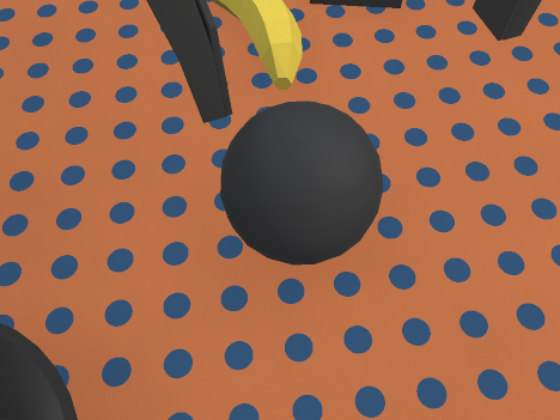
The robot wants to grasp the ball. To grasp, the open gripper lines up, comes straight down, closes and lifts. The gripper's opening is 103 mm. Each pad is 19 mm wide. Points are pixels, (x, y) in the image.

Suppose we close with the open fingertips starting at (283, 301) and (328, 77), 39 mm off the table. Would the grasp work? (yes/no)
yes
